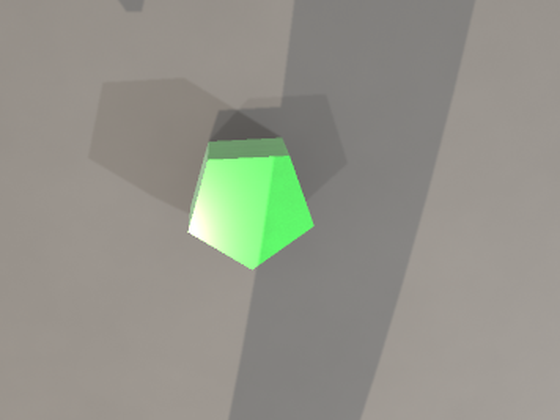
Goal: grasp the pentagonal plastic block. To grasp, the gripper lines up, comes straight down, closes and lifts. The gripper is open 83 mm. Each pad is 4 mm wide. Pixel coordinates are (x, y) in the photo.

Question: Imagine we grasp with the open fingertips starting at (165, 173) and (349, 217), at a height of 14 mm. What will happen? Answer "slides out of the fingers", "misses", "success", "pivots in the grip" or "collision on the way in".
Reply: success
